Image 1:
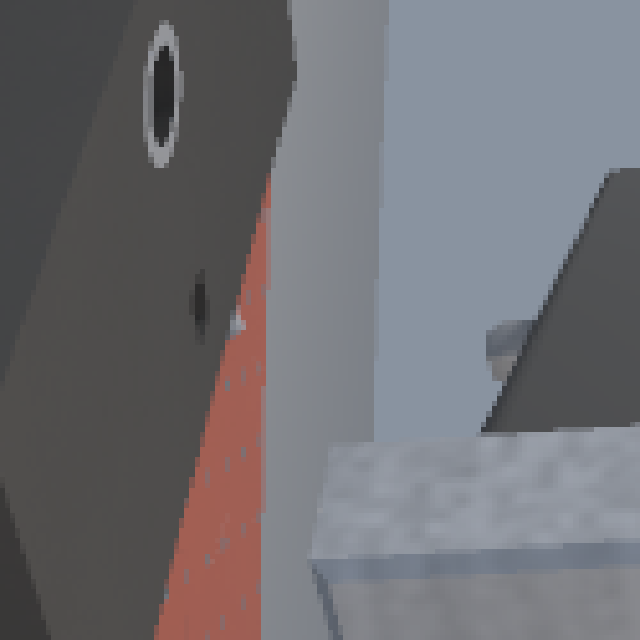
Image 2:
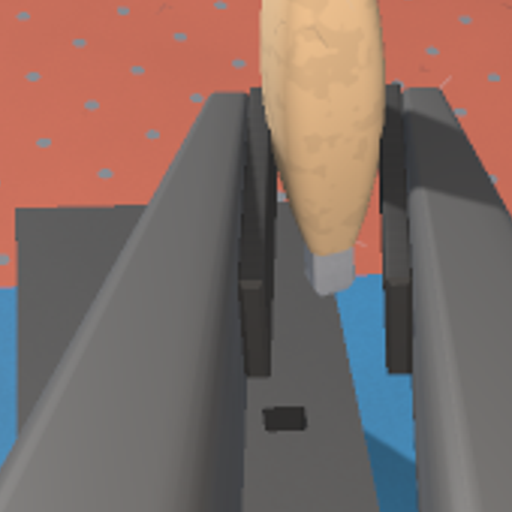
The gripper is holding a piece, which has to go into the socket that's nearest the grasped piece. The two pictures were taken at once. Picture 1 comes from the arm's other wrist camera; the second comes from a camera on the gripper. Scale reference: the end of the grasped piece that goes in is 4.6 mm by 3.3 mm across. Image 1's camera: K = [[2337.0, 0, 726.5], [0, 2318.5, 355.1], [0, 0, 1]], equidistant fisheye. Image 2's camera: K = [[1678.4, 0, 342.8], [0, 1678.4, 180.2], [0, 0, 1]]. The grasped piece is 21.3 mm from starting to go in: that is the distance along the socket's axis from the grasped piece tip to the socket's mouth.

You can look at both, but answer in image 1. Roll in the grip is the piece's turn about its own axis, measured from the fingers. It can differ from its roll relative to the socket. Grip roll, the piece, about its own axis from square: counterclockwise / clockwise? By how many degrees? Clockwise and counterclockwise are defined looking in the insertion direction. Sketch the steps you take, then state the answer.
Across its tip, its midline runs from (490, 369) to (490, 342)
Square in the fingers, that would run from (489, 365) to (491, 345)
So it's rolled about 21° counterclockwise
So: 21 deg counterclockwise
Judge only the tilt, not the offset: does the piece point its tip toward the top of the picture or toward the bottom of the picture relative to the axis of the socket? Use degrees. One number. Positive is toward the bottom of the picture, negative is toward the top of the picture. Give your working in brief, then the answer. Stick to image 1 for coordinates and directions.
Tip at (490, 355)
10 mm back along its center line: (626, 346)
If it were straight, that would be at (627, 362)
The difference has a component of 16.1 px toward the top of the picture
At about 13.69 px/mm, that's 16.1 / 13.69 = 1.2 mm
Its tail end leans asin(1.2 / 10) = 7° that way, so its tip points toward the bottom of the picture
So: 7
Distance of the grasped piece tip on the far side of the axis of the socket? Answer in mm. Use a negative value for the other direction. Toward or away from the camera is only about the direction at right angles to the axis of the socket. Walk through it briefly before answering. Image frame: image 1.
Image 1: tip at (490, 355), socket at (200, 308)
Image 2: tip at (330, 286), socket at (285, 418)
Let g be the gap along the axis, d the offset away from image 1's camera, and s the offset downward in image 1
s ≈ 2.5 mm
In image 1 it looks 21.3 mm out along the axis: 0.97 g + 0.23 d = 21.3
In image 2 it looks 3.2 mm across the axis (right is positive): 0.57 d + 0.82 s = 3.2
Solving: g = 21.5 mm, d = 2.0 mm
So: 2.0
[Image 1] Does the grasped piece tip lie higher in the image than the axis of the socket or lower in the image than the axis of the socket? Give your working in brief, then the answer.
Tip at (490, 355), socket at (200, 308)
Gap along the axis ≈ 21.3 mm
Pushed straight in, it lands at (205, 341)
Its miss has a component of 33.2 px toward the bottom of the picture
Scale that way ≈ 13.53 px/mm
Offset = 33.2 / 13.53 = 2.5 mm
So: Lower
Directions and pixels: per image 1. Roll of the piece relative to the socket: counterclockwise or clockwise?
Counterclockwise
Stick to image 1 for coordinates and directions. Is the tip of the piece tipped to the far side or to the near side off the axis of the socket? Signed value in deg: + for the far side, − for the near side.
2
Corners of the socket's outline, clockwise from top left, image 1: (200, 266), (209, 314), (199, 349), (190, 301)
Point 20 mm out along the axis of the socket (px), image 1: (470, 320)
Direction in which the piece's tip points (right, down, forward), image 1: [-1.00, 0.07, 0.04]
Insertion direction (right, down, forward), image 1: [-1.00, -0.05, 0.00]
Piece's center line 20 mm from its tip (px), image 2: (325, 135)
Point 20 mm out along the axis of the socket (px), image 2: (299, 294)
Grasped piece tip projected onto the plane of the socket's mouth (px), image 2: (313, 419)
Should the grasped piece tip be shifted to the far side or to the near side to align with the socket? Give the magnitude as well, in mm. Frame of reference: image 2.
0.4 mm to the near side
